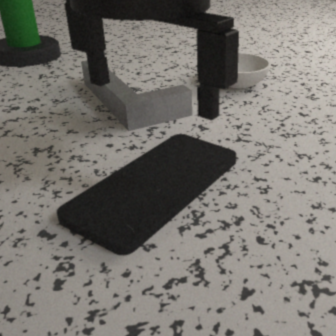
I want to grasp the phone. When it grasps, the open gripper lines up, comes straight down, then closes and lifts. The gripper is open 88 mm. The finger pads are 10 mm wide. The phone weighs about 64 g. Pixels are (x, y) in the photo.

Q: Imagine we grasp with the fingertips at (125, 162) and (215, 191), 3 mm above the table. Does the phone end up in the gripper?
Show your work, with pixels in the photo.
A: Way in: clear.
The fingers overlap it by 6 mm from their tips.
Width at the pads: 67 mm
Once gripped, the pads press on it head-on.
Weight: about 64 g
Center of mass: (157, 182), 14 mm horizontally from the middle of where it's gripped
The pads can hold that.
Answer: Yes
